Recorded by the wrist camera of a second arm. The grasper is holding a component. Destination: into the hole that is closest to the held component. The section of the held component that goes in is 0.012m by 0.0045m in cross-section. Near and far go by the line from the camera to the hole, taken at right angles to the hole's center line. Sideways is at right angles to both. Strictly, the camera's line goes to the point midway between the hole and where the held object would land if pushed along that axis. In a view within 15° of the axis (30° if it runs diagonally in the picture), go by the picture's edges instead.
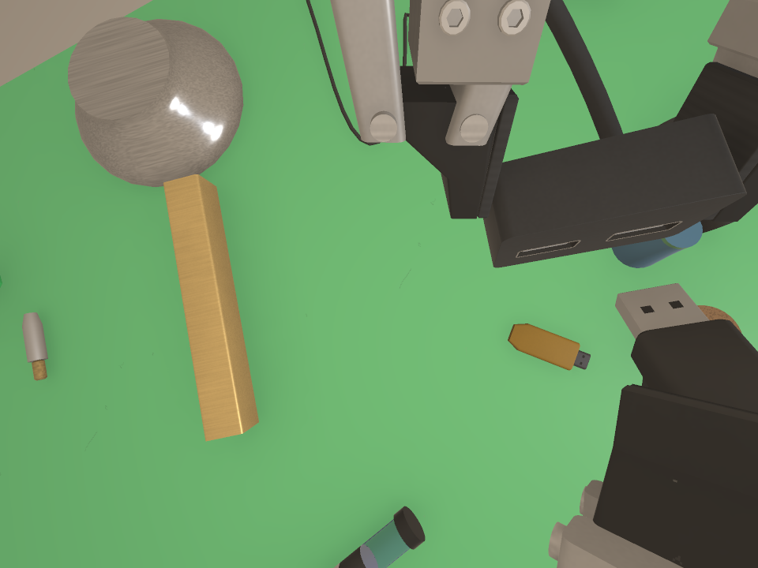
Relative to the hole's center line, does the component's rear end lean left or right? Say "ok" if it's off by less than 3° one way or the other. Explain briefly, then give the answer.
Tip at (645, 294)
20 mm back along its center line: (701, 373)
If it were straight, that would be at (673, 386)
The difference has a component of 31.2 px right
At about 6.51 px/mm, that's 31.2 / 6.51 = 4.8 mm
Its rear end leans asin(4.8 / 20) = 14° that way, so its tip points left
Answer: right
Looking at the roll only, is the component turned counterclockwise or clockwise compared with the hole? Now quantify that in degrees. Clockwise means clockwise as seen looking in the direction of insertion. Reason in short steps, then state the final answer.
Across its tip, its midline runs from (615, 299) to (675, 288)
Matched to the hole, that would run from (615, 298) to (675, 289)
So it's rolled about 2° counterclockwise
Answer: 2° counterclockwise
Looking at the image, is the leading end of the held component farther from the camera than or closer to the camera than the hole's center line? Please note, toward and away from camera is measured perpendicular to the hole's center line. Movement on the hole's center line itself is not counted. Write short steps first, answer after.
Tip at (645, 294), hole at (642, 231)
Gap along the axis ≈ 12.9 mm
Pushed straight in, it lands at (628, 240)
Its miss has a component of 4.6 px farther from the camera
Scale that way ≈ 0.94 px/mm
Offset = 4.6 / 0.94 = 4.9 mm
Answer: farther
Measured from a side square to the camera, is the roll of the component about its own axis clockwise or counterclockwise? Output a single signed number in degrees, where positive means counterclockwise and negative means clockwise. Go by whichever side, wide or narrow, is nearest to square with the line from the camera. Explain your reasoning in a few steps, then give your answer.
Across its tip, its midline runs from (615, 299) to (675, 288)
Square to the camera, that would run from (617, 306) to (675, 280)
So it's rolled about 28° clockwise
Answer: -28
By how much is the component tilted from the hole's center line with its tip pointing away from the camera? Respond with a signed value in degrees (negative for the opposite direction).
30
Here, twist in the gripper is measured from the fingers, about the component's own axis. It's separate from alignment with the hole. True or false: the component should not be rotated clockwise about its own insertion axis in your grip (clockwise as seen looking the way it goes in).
True
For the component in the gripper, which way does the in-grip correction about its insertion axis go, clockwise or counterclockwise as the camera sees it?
counterclockwise
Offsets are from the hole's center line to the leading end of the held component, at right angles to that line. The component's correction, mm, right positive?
2.8 mm
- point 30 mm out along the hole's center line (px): (687, 373)
